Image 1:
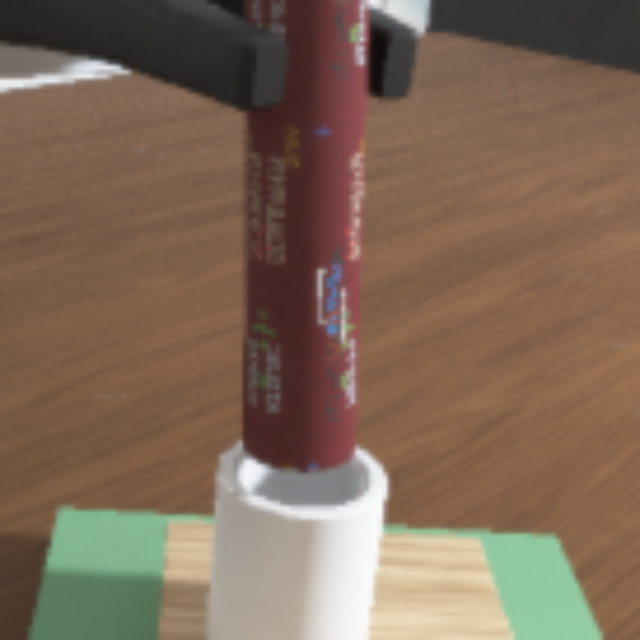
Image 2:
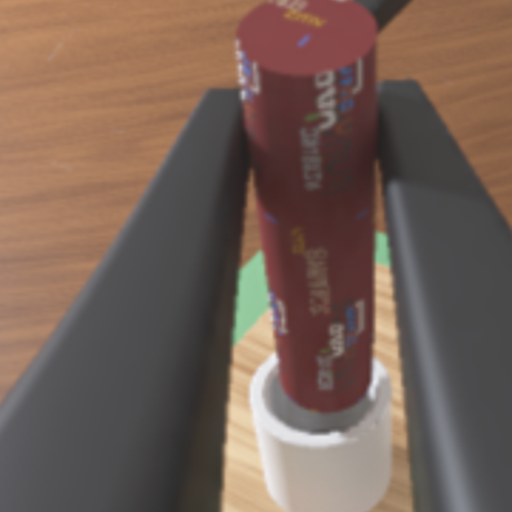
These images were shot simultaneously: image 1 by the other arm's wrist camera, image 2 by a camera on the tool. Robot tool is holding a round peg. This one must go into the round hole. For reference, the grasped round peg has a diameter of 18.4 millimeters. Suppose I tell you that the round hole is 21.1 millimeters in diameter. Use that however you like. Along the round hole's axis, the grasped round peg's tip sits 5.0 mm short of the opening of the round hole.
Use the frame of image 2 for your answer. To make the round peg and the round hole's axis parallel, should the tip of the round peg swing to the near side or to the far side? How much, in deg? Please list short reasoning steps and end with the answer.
Tip at x=326, y=373
50 mm back along its center line: x=316, y=207
If it were straight, that would be at x=312, y=184
The difference has a component of 22.0 px to the near side
At about 4.08 px/mm, that's 22.0 / 4.08 = 5.4 mm
Its top leans asin(5.4 / 50) = 6° that way, so its tip points to the far side
Answer: Near side, 6°

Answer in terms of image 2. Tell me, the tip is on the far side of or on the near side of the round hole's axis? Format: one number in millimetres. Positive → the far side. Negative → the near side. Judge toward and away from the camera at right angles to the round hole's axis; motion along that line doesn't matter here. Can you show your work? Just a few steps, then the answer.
Image 2: tip at x=326, y=373, round hole at x=320, y=389
Image 1: tip at x=299, y=447, round hole at x=302, y=471
Let g be the gap along the axis, d the offset away from image 2's camera, and s the offset to the right in image 2
s ≈ 1.4 mm
In image 2 it looks 3.2 mm out along the axis: 0.59 g + 0.8 d - 0.01 s = 3.2
In image 1 it looks 3.8 mm out along the axis: 0.87 g - 0.37 d - 0.33 s = 3.8
Solving: g = 5.0 mm, d = 0.3 mm
Answer: 0.3

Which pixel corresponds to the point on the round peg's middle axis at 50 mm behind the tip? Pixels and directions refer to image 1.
x=304, y=151

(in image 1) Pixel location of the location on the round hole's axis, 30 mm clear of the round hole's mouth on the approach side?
x=319, y=307

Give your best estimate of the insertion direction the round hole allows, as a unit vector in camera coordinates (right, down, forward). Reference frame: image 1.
[-0.07, 0.93, 0.35]

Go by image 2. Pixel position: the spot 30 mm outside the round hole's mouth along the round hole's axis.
x=312, y=291

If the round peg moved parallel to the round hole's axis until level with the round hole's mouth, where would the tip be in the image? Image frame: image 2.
x=327, y=388

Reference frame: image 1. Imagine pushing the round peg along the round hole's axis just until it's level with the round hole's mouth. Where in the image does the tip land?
x=296, y=474
